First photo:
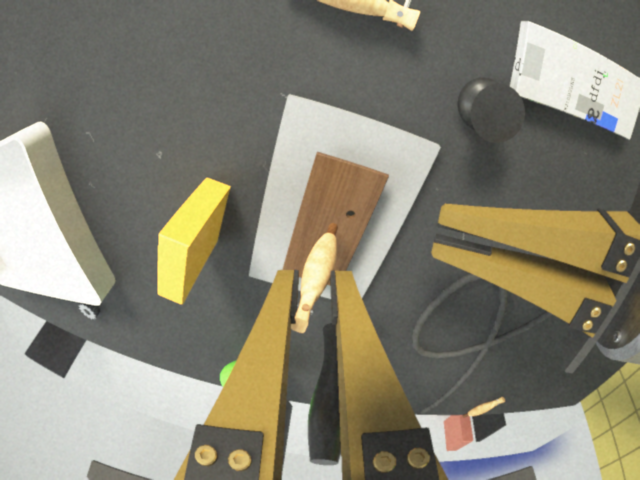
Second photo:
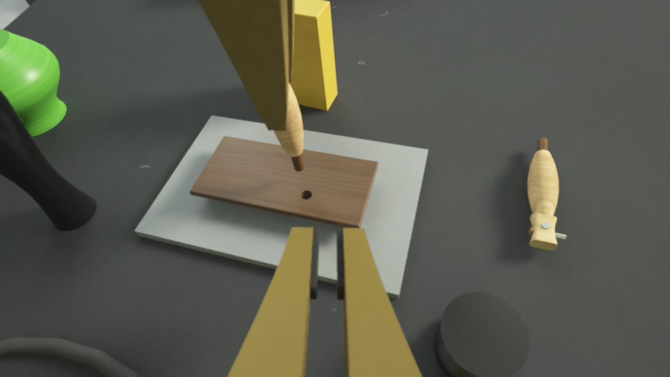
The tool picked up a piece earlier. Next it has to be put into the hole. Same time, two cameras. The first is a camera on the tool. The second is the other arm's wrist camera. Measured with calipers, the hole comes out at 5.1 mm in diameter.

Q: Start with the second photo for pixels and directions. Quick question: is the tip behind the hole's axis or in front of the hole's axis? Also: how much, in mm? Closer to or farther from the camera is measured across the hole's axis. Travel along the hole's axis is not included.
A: 8.8 mm behind
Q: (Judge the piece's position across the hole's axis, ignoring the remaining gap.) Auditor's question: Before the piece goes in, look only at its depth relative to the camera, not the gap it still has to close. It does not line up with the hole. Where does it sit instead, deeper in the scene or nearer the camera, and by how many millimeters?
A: Deeper in the scene, 8.8 mm
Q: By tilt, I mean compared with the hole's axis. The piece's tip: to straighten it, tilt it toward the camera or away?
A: Away, by 10°.
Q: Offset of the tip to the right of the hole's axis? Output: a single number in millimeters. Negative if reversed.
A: -0.5
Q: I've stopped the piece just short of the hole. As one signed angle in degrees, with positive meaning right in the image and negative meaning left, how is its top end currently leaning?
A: -3°
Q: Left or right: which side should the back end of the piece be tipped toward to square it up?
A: Right
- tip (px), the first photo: (333, 226)
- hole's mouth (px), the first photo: (350, 214)
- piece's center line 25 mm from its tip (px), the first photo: (321, 260)
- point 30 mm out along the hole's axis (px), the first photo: (349, 249)
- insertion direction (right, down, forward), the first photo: [0.09, -0.59, 0.80]
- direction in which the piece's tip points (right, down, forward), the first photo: [0.24, -0.64, 0.73]
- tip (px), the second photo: (299, 168)
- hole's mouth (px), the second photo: (306, 194)
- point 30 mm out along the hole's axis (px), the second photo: (296, 149)
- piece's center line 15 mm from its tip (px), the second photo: (292, 141)
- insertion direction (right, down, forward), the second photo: [0.07, 0.60, 0.80]
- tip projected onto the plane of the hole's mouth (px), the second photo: (302, 180)
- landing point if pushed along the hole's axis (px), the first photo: (334, 217)
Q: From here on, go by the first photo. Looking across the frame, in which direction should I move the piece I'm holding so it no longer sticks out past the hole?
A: To the right.
